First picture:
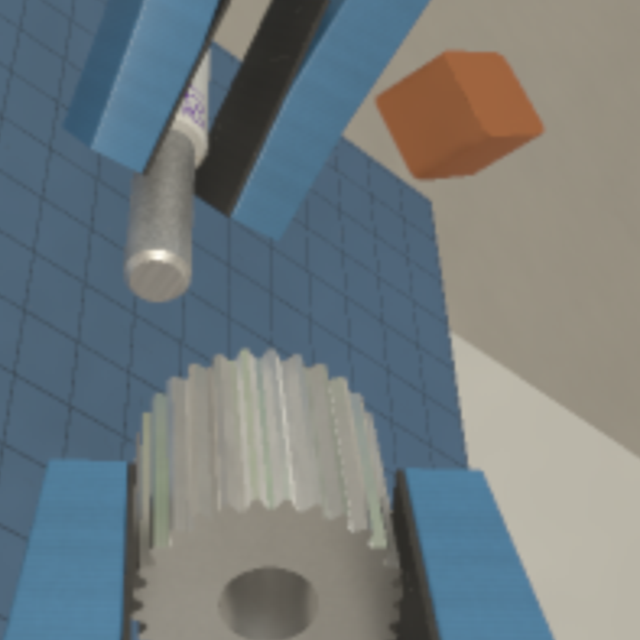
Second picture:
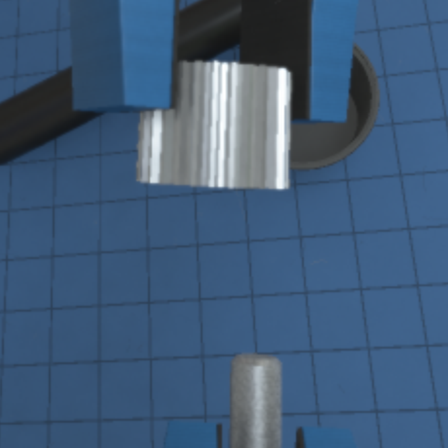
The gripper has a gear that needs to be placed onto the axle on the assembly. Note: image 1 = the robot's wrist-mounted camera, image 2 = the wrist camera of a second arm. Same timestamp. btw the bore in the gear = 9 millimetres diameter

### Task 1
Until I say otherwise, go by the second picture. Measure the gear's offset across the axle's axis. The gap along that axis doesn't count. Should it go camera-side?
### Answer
No.
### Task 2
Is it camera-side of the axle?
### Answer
Yes.
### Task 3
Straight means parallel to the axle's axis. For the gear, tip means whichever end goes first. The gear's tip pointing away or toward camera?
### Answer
away
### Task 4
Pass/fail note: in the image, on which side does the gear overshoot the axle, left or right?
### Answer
Left
